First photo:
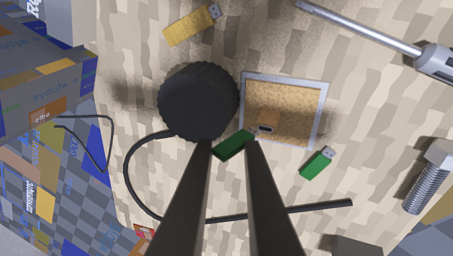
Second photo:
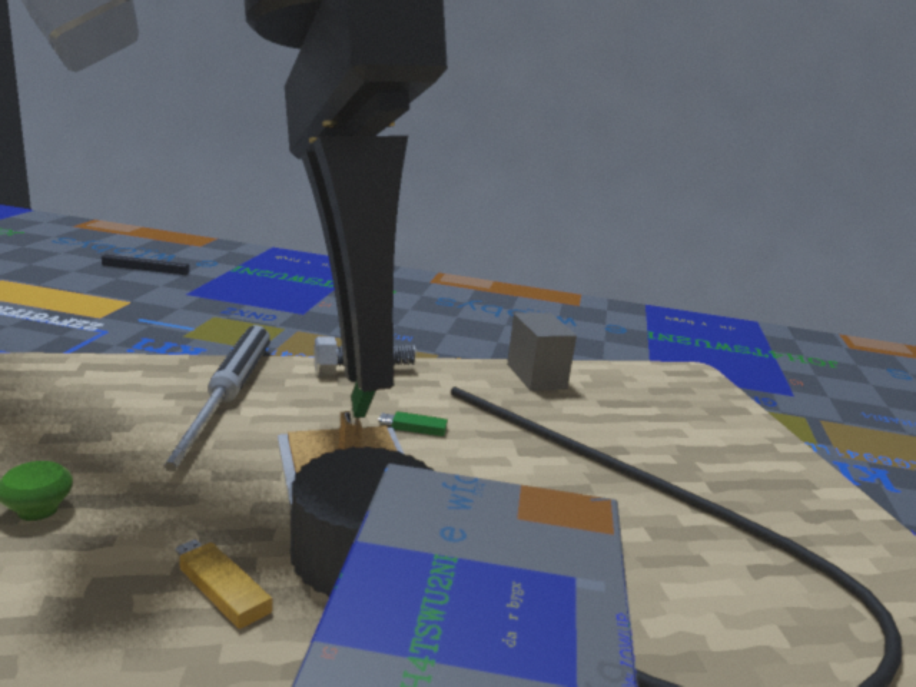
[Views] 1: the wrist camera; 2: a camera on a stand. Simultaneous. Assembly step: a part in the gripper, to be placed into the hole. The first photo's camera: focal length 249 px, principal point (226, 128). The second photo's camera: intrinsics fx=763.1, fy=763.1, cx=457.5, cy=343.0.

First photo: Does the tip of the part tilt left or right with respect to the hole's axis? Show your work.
Tip at (256, 129)
30 mm back along its center line: (221, 153)
If it were straight, that would be at (243, 158)
The difference has a component of 23.3 px left
At about 1.81 px/mm, that's 23.3 / 1.81 = 12.9 mm
Its rear end leans asin(12.9 / 30) = 25° that way, so its tip points right
Final answer: Right

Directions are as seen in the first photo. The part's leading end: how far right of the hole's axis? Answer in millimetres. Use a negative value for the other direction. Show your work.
Tip at (256, 129), hole at (265, 128)
Gap along the axis ≈ 2.9 mm
Pushed straight in, it lands at (257, 127)
Its miss has a component of 8.1 px left
Scale that way ≈ 1.58 px/mm
Offset = 8.1 / 1.58 = 5.1 mm
Final answer: -5.1

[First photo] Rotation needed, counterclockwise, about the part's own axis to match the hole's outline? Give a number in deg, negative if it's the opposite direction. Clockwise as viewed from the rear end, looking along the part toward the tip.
-1

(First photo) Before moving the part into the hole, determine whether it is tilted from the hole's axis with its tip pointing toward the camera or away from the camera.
Toward
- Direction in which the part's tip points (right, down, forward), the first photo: [0.72, -0.44, 0.53]
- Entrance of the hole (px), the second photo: (351, 417)
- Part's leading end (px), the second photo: (353, 417)
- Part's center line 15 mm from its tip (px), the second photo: (362, 395)
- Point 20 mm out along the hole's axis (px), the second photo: (353, 373)
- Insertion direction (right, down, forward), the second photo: [-0.10, 0.92, 0.37]
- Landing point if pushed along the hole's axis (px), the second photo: (353, 423)

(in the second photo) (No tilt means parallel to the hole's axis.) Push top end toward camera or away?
away

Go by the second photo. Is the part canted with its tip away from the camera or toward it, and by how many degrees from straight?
Tip away from the camera, 26°
